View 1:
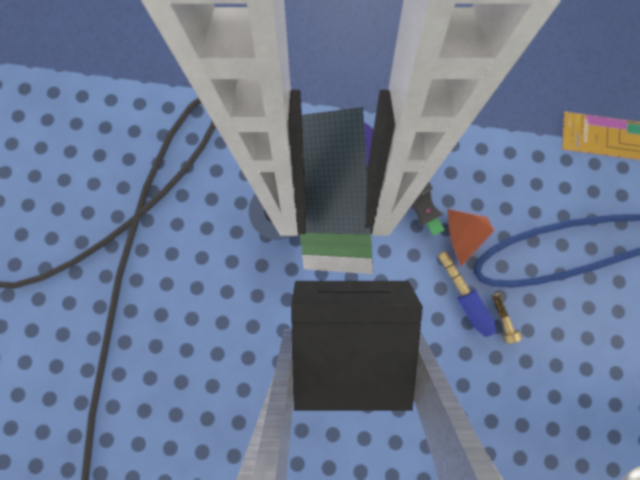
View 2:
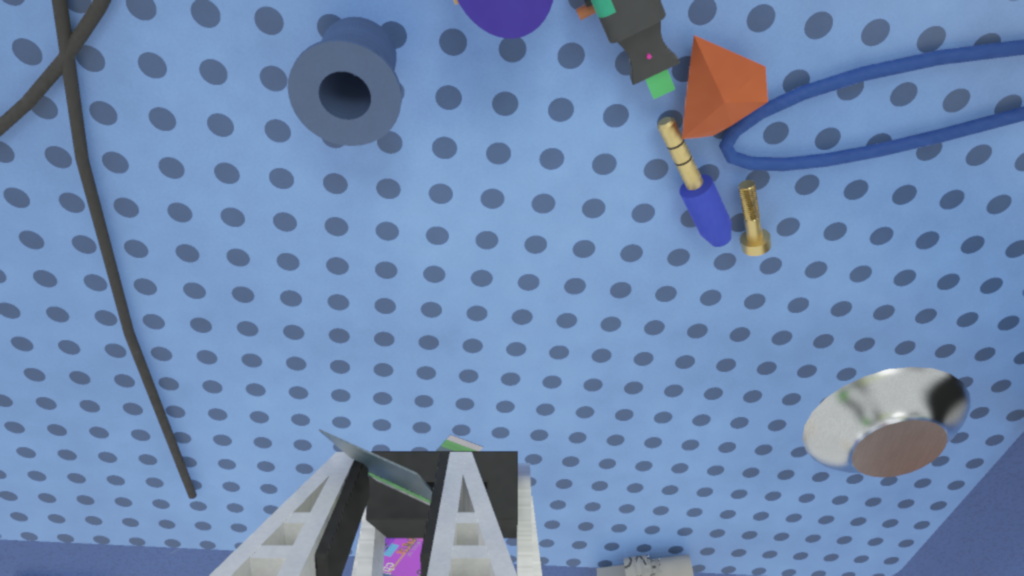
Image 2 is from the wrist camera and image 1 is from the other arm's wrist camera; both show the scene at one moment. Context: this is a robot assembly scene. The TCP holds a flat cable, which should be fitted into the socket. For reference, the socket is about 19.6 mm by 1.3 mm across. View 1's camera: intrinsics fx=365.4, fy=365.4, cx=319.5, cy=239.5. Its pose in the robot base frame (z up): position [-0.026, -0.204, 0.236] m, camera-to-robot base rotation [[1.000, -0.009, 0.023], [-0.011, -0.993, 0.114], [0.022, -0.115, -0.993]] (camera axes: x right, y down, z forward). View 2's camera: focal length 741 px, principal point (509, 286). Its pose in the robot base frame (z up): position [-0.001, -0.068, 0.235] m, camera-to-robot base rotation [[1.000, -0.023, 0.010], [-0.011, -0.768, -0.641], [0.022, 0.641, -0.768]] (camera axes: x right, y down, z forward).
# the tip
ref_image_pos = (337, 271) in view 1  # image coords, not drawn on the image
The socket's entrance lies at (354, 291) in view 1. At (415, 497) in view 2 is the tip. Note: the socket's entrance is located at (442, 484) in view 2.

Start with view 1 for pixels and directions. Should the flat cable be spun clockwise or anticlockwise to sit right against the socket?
anticlockwise
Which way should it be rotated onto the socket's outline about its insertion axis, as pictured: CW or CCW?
CCW
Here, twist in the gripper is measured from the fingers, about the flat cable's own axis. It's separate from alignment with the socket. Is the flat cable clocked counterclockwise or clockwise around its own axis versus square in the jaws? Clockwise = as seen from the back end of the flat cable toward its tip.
clockwise
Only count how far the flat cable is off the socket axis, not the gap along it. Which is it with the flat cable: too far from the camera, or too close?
Too close to the camera, 4.5 mm.
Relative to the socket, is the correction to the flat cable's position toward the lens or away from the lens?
Away from the lens
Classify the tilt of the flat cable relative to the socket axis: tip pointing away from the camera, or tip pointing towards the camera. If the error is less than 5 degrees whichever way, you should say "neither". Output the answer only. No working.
neither
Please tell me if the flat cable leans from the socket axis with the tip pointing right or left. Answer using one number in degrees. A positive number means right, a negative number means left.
5.7
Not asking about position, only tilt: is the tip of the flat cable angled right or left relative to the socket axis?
right
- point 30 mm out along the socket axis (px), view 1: (357, 181)
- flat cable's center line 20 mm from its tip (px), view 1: (330, 193)
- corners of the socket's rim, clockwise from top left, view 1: (318, 290), (389, 290), (390, 292), (318, 292)
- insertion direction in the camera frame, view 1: [0.00, 0.95, 0.31]
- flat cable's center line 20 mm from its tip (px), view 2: (393, 476)
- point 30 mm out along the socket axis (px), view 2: (429, 454)
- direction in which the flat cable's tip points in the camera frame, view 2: [0.10, 0.45, 0.89]
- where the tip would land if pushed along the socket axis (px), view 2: (419, 503)
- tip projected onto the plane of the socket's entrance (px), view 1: (336, 298)
